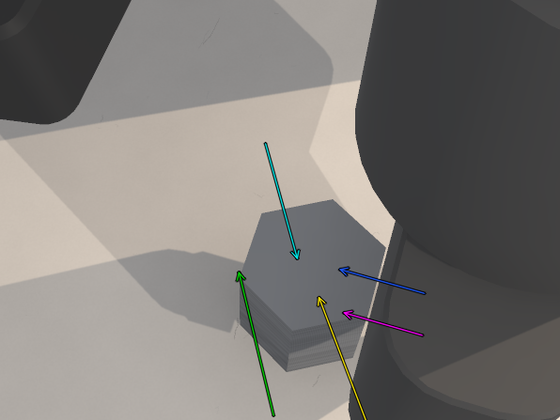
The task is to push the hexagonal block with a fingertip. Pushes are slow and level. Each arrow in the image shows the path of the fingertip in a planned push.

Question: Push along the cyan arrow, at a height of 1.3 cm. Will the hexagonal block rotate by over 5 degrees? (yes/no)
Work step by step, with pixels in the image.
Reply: The push goes from (265, 143) to (297, 258).
In the image, it goes mostly down.
The center of mass is at (308, 288). Projected to the push's height, it's at (307, 296).
The push's line passes through the center of mass.
Pushing down, through the center of mass, slides it with almost no turn.
Answer: no
